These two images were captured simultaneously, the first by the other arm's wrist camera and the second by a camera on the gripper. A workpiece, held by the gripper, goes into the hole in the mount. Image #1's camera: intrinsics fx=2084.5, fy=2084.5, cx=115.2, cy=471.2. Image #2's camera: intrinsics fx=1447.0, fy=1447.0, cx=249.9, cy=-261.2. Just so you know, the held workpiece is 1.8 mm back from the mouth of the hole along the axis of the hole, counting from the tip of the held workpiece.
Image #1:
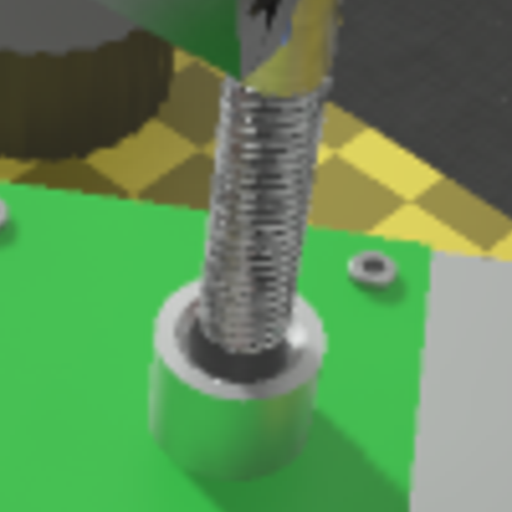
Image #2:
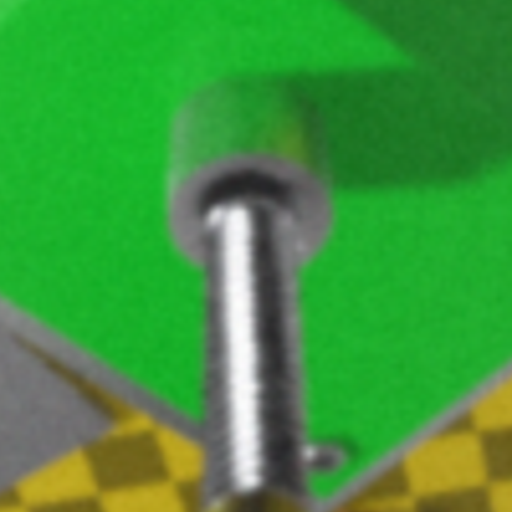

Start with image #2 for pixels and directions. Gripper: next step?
It's lined up and straight, so push it straight in.
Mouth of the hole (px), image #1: (240, 335)
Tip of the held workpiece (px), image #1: (244, 320)
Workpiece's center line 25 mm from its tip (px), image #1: (274, 94)
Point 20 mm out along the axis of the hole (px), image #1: (263, 161)
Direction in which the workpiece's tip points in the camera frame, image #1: [-0.04, 0.62, 0.78]
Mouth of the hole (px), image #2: (250, 217)
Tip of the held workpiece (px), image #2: (250, 230)
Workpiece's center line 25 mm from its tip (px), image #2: (256, 486)
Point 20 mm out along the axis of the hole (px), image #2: (254, 408)
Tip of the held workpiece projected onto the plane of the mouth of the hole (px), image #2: (250, 215)
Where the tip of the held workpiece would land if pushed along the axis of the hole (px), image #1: (242, 334)
